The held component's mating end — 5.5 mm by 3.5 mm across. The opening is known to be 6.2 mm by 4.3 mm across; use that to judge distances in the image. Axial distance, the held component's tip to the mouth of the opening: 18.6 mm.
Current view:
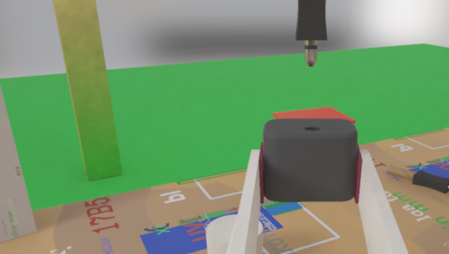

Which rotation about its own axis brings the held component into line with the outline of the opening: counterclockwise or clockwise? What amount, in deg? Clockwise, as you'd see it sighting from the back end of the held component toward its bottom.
Can't tell exactly from this view: somewhere between 38° clockwise and 0°. I'd look again from closer, or from another side.
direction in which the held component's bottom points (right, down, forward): [0.00, 0.92, 0.39]
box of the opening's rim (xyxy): [305, 126, 320, 130]
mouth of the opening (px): (312, 128)
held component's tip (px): (310, 66)
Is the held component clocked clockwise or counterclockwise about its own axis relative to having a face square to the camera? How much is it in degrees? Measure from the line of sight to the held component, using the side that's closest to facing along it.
Can't tell exactly from this view: somewhere between 25° clockwise and 13° counterclockwise. I'd look again from closer, or from another side.
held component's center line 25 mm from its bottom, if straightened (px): (311, 6)
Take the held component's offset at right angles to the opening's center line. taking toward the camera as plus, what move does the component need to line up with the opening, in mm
+31.6 mm
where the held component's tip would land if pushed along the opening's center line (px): (309, 107)
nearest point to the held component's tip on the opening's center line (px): (313, 81)
